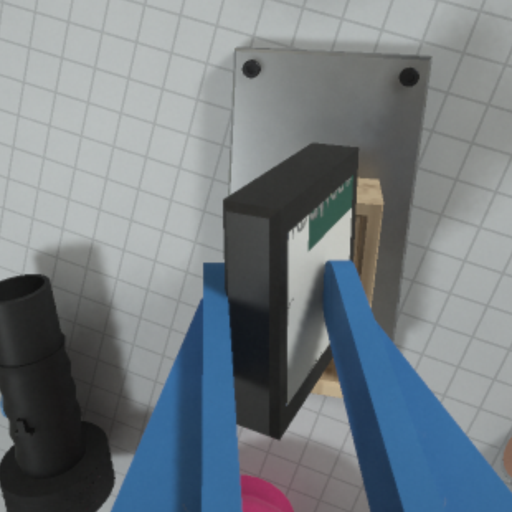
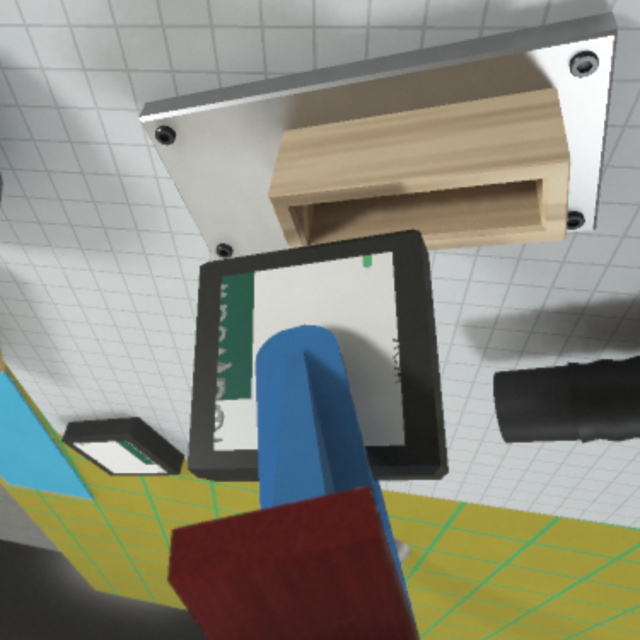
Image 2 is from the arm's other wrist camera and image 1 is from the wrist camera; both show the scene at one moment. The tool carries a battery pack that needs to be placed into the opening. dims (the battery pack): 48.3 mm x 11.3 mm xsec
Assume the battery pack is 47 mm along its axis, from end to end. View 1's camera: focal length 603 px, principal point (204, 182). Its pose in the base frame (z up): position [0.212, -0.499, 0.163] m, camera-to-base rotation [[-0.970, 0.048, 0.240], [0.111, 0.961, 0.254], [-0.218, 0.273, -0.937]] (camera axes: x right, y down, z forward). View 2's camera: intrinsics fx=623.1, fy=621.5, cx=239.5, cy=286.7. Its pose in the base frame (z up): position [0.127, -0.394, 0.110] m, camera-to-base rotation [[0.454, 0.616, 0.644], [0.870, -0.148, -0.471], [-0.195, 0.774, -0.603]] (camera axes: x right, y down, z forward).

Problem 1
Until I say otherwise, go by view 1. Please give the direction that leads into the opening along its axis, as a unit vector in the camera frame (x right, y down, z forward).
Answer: [0.22, -0.27, 0.94]
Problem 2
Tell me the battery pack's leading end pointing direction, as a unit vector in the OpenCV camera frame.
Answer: [0.51, -0.29, 0.81]
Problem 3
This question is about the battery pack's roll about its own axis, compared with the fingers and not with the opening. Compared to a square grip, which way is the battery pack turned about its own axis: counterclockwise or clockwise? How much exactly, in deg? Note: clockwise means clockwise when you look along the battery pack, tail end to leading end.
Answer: 1 degree counterclockwise
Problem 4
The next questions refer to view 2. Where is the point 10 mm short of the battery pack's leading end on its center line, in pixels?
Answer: (310, 296)
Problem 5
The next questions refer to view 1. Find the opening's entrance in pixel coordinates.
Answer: (330, 302)
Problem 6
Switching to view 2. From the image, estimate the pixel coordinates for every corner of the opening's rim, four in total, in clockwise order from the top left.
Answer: (292, 209), (543, 181), (542, 228), (307, 247)
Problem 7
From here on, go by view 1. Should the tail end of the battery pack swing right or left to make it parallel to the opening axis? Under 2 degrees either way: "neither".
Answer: Right
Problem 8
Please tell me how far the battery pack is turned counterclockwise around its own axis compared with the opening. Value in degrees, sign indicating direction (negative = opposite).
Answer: 3
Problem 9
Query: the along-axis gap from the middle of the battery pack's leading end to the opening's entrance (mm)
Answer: 7.3
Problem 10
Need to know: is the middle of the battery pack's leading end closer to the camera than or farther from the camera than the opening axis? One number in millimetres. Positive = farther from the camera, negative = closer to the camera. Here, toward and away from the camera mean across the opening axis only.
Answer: -21.6
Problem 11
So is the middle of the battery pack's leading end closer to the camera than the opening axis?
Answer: Yes
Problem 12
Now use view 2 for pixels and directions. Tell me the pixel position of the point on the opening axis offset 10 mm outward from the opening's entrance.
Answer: (411, 253)
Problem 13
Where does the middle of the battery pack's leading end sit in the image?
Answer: (310, 254)
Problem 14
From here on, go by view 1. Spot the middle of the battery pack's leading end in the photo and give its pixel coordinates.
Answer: (333, 237)
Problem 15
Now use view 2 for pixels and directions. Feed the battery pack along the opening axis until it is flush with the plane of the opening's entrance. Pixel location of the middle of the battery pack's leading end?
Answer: (314, 230)
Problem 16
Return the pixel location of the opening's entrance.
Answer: (412, 218)
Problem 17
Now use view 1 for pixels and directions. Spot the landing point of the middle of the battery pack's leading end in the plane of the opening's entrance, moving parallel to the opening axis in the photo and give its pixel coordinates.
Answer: (334, 227)
